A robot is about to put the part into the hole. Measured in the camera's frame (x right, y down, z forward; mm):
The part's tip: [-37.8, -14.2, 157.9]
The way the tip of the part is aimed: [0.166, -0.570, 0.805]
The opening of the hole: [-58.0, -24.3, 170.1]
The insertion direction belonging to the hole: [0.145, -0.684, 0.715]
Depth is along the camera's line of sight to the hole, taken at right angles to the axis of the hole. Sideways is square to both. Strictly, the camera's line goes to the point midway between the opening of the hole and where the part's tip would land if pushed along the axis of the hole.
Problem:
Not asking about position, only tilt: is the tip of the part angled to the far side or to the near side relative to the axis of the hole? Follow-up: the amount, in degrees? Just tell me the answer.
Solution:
Far side, 6°

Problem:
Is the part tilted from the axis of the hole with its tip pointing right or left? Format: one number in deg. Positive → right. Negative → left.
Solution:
6

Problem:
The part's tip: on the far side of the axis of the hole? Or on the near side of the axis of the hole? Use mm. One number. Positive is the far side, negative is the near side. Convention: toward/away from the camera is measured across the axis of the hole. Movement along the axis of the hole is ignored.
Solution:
-13

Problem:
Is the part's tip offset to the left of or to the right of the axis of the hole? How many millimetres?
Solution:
Right, 18 mm
